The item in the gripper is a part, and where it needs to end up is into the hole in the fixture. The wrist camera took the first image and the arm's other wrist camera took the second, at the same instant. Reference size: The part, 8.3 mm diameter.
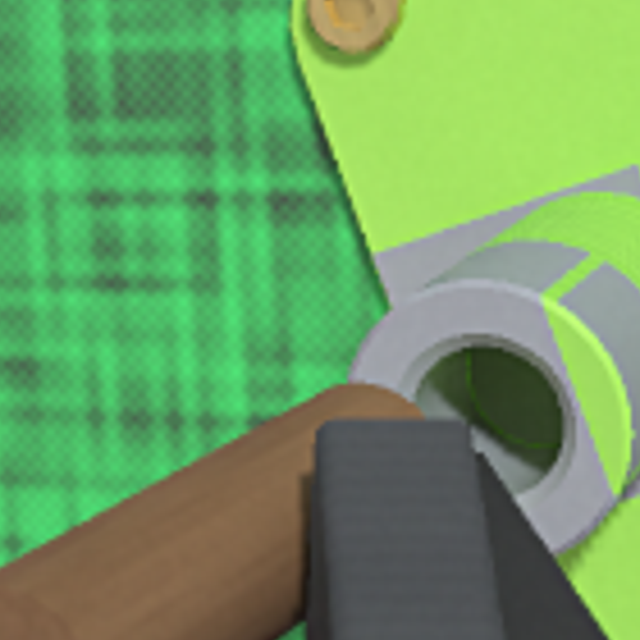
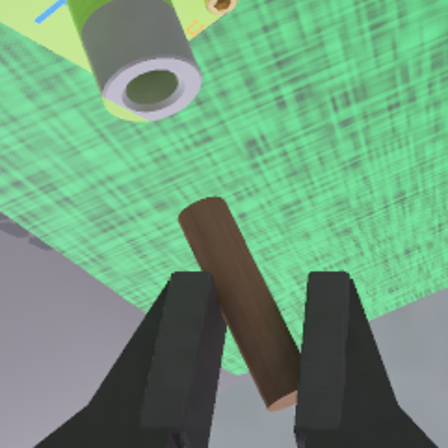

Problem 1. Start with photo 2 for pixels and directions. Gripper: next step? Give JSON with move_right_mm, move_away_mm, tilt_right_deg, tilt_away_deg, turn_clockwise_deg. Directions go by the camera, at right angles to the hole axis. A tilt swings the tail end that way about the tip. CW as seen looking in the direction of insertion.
{"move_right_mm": -0.2, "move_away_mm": -3.5, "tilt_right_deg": -4, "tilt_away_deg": 0, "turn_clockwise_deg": 0}
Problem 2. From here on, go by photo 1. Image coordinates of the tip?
(364, 467)
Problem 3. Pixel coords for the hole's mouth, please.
(482, 426)
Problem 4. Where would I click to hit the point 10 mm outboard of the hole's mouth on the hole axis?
(430, 474)
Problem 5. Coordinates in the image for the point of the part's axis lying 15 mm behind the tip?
(230, 553)
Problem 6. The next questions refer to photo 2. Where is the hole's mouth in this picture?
(154, 91)
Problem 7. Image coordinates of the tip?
(202, 211)
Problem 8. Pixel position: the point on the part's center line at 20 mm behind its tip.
(253, 318)
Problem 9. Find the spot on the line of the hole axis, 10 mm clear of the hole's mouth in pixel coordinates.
(173, 142)
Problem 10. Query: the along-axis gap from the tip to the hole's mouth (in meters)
0.0213
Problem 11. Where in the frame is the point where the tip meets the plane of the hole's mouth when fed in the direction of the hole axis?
(159, 103)
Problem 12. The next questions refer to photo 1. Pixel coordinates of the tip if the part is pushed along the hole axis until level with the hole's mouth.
(486, 365)
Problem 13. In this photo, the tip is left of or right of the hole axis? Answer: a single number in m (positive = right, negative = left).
+0.0001
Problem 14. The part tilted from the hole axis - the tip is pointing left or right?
right
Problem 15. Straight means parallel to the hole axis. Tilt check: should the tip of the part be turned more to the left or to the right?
left
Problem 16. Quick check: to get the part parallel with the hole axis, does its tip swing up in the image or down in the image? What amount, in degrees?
1° up
